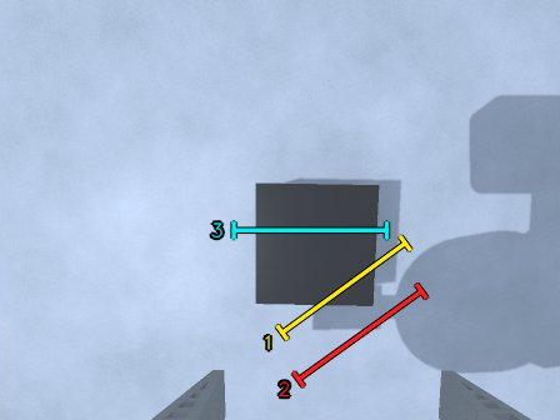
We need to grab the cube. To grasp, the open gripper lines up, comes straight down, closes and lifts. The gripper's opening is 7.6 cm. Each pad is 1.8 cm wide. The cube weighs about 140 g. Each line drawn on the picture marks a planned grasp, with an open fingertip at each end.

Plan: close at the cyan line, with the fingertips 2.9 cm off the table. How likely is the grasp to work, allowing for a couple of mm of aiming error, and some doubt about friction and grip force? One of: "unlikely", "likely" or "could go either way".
likely
